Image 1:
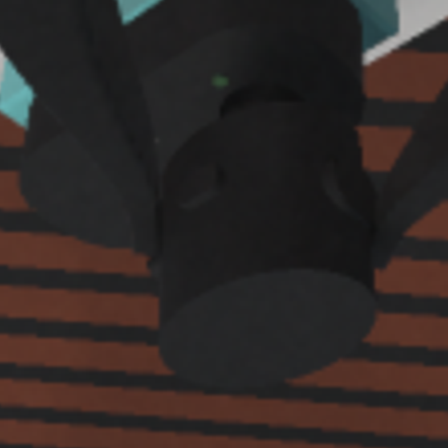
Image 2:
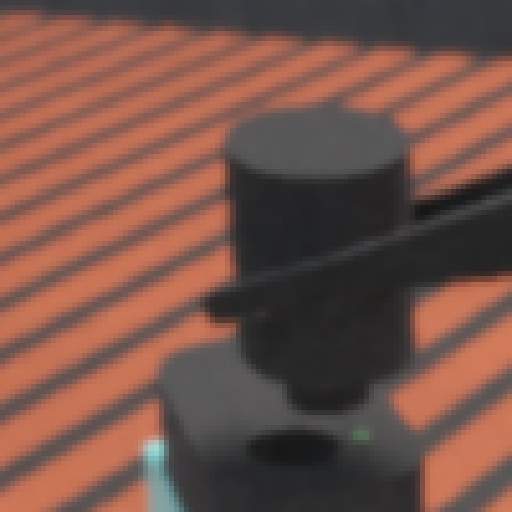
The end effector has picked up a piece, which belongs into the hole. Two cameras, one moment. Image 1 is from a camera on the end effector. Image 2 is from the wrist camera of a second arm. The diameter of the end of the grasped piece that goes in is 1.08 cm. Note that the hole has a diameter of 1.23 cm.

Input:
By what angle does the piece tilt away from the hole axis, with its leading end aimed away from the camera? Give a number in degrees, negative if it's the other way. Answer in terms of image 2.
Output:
2
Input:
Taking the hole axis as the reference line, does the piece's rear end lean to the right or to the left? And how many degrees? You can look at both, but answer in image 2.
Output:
1° left
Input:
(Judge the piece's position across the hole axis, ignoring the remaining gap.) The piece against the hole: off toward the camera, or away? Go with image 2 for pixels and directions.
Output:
toward the camera
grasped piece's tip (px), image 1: x=258, y=127
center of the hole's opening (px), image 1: x=264, y=113
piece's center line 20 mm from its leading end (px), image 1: x=262, y=245
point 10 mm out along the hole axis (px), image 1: x=263, y=167
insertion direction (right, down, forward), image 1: [0.09, -0.77, 0.63]
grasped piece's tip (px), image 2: x=328, y=397
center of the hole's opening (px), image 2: x=292, y=447
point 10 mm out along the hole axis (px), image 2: x=289, y=373
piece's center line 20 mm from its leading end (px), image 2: x=320, y=244
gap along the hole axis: 7.2 mm
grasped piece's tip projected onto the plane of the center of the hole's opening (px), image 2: x=330, y=451
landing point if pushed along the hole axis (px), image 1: x=258, y=88
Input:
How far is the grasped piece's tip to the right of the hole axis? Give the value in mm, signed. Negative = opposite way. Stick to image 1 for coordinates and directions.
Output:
-0.8
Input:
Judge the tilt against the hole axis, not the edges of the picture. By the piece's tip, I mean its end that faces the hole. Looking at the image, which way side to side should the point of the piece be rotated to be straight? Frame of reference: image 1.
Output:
Right
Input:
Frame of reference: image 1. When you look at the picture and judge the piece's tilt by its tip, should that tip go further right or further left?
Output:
The tip should go further right.
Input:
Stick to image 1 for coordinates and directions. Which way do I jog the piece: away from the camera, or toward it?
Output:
away
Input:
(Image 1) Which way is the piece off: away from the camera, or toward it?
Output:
toward
